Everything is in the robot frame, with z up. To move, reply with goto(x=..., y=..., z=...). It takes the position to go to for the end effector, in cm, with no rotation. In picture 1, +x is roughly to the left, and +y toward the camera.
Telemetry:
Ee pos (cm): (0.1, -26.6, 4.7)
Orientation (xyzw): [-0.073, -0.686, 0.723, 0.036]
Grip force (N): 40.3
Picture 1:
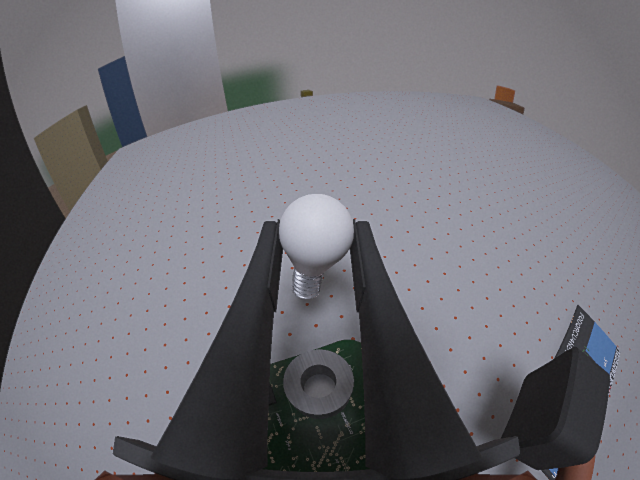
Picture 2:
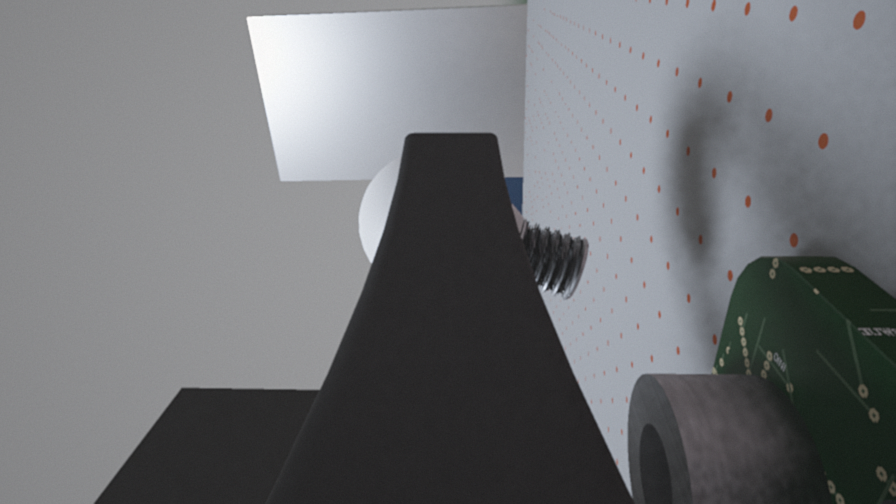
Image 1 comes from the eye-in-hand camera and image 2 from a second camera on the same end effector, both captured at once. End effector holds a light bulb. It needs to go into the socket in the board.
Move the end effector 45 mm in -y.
goto(x=0.1, y=-31.1, z=4.7)
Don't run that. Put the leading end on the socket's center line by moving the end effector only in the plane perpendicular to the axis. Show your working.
Now at (0.1, -26.6, 4.7)
Move by (0.1, 3.7, 0.0)
x: 0.1 + 0.1 = 0.2
y: -26.6 + 3.7 = -22.9
z: 4.7 + 0.0 = 4.7
So: goto(x=0.2, y=-22.9, z=4.7)
